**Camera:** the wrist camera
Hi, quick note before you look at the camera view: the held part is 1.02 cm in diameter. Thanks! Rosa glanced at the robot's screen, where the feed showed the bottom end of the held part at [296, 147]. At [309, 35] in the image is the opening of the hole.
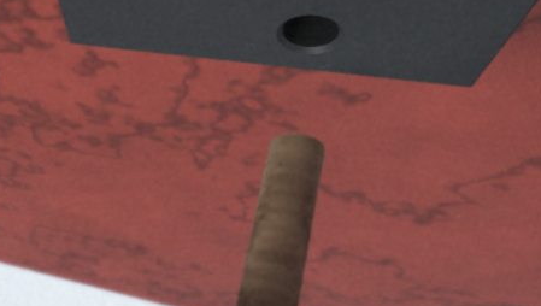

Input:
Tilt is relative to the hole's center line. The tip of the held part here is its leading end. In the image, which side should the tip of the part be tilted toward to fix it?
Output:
Left
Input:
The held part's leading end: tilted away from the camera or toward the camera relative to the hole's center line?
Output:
away
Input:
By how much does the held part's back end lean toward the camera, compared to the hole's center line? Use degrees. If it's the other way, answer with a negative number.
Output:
+5.5
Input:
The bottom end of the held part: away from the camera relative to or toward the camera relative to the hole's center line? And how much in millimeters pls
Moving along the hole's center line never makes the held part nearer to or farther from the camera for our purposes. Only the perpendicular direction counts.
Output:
6 mm away
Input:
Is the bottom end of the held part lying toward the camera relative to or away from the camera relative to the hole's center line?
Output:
away
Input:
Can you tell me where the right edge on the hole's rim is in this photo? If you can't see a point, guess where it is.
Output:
[338, 37]
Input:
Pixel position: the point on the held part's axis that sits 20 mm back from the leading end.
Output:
[279, 241]
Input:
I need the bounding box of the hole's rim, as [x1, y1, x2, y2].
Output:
[281, 18, 338, 51]
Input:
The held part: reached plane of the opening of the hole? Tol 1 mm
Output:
no
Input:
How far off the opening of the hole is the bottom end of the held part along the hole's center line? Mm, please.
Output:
21 mm
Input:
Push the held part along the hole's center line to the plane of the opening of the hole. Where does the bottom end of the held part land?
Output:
[311, 53]
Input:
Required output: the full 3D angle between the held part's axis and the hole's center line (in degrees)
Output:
5.7
